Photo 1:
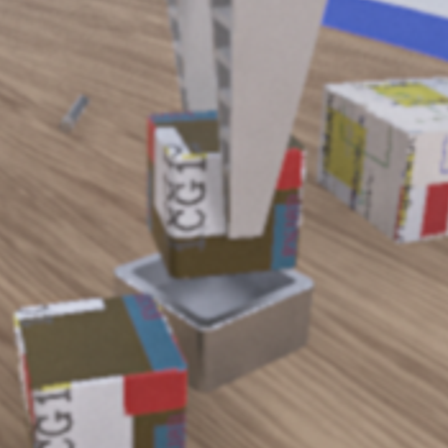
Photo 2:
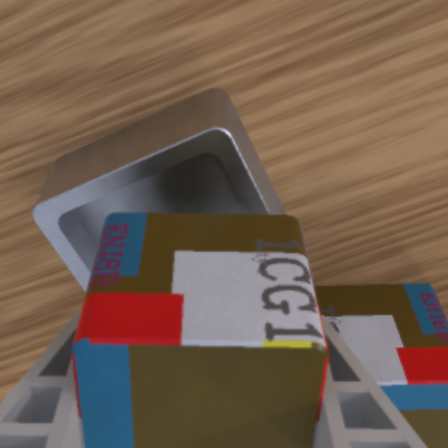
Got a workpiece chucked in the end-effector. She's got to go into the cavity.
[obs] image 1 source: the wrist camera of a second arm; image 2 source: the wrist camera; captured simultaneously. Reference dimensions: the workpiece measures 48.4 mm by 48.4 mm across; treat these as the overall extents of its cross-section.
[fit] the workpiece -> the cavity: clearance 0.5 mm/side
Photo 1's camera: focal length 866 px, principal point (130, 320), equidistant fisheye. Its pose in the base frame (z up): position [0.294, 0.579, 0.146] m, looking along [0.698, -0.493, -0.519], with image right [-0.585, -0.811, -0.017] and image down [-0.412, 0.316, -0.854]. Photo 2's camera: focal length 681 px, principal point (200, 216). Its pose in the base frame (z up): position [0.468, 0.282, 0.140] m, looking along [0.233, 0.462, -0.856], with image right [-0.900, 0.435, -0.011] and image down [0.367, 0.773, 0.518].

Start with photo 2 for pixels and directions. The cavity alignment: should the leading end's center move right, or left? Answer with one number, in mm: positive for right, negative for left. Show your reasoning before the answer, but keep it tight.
Leading end at (201, 291), cavity at (172, 253)
Gap along the axis ≈ 17.3 mm
Pushed straight in, it lands at (201, 253)
Its miss has a component of 28.9 px right
Scale that way ≈ 3.53 px/mm
Offset = 28.9 / 3.53 = 8.2 mm
Answer: -8.2

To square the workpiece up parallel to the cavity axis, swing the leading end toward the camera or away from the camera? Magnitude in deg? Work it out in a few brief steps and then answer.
If it were straight, the workpiece would be seen about 37° from end-on
It's seen about 37° from end-on
Its rear end leans 37 - 37 = 0°
Answer: 0°

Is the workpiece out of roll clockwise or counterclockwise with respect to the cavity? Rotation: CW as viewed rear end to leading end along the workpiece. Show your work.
Across its leading end, its midline runs from (111, 289) to (290, 292)
Matched to the cavity, that would run from (122, 321) to (284, 259)
So it's rolled about 27° clockwise
Answer: clockwise

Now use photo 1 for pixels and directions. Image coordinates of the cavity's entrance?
(213, 275)

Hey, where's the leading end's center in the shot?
(219, 246)

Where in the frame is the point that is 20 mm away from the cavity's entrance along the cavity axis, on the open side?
(214, 230)

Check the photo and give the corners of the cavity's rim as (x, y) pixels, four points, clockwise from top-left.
(127, 270), (219, 238), (299, 281), (205, 320)

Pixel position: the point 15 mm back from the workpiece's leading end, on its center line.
(220, 210)

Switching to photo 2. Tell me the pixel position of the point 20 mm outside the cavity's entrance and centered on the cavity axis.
(169, 296)

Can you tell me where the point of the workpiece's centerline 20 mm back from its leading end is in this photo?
(200, 343)

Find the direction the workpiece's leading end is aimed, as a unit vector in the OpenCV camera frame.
[0.01, -0.52, 0.86]

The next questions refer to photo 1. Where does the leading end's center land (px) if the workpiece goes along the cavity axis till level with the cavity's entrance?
(218, 285)
